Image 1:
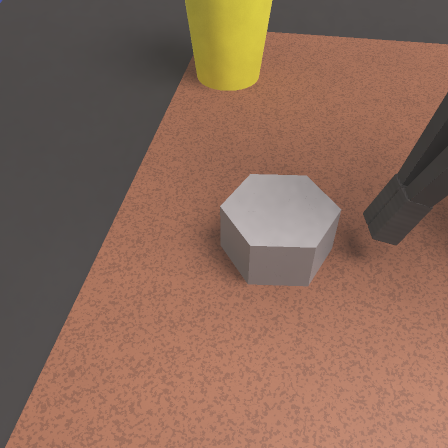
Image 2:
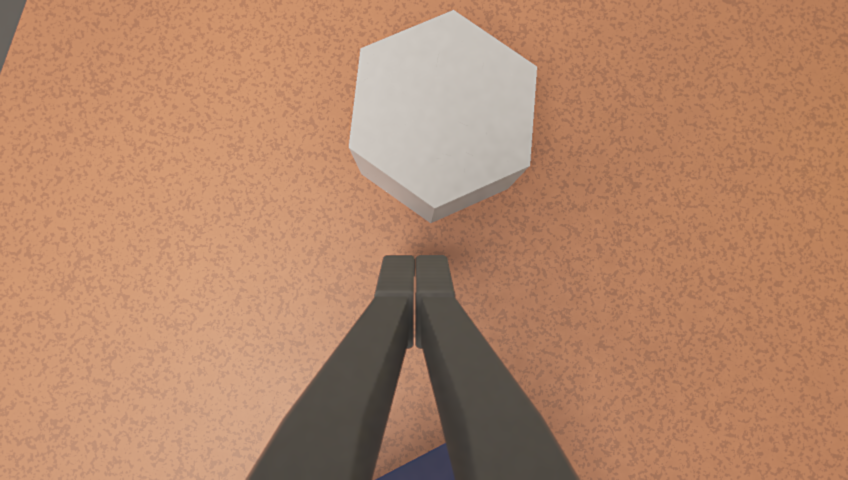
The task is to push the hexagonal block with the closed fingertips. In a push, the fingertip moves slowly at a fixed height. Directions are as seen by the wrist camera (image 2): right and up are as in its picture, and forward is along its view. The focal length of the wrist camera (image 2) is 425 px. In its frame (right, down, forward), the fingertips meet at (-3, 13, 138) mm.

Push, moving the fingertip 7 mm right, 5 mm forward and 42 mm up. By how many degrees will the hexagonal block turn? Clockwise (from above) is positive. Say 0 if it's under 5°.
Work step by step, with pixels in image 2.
The push goes from (415, 278) to (436, 153).
In image 2, it goes mostly up.
The center of mass is at (441, 125). Projected to the push's height, it's at (442, 119).
The push's line passes through the center of mass.
Pushing up, through the center of mass, slides it with almost no turn.
Answer: 0
